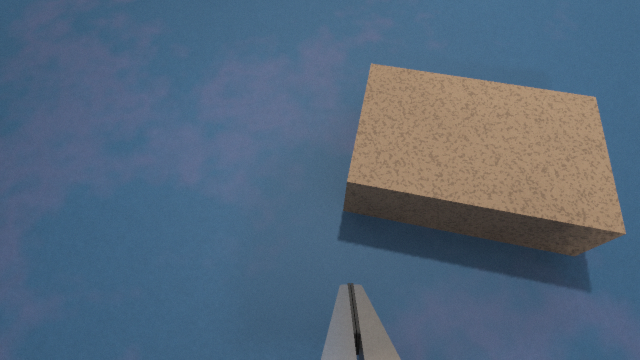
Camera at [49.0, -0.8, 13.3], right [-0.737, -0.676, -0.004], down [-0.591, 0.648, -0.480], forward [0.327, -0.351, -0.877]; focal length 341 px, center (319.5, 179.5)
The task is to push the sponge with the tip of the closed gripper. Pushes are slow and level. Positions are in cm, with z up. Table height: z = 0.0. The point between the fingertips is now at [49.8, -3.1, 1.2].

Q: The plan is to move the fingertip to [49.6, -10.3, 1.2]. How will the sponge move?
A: It slides along with almost no turn.
